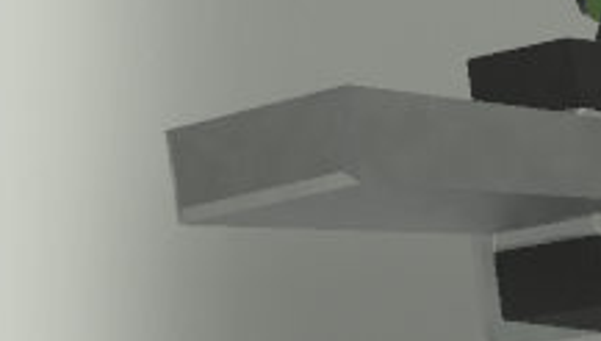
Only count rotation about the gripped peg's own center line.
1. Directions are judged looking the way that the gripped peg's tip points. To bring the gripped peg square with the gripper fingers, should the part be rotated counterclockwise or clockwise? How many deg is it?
1 deg counterclockwise
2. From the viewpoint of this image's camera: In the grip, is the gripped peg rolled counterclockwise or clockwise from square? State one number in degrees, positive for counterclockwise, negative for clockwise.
1
